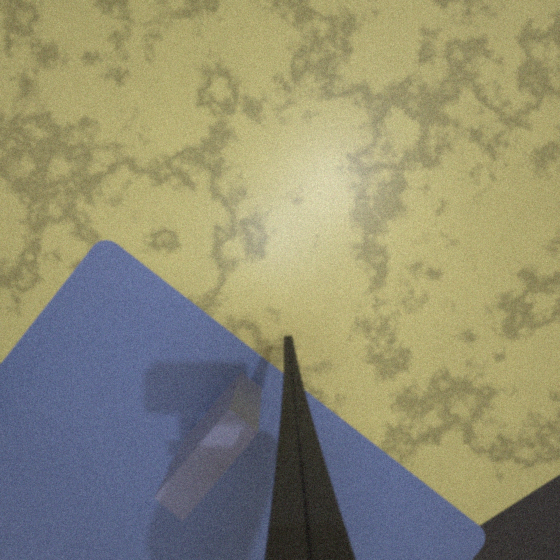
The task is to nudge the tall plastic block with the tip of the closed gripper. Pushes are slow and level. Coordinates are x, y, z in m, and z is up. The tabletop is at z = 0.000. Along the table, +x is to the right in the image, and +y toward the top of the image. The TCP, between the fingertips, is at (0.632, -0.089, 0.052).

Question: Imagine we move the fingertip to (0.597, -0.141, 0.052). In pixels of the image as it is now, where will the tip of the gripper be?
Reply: (227, 428)

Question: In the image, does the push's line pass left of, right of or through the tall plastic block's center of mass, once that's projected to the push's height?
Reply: Through it

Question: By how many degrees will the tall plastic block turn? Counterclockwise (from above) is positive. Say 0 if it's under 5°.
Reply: 0
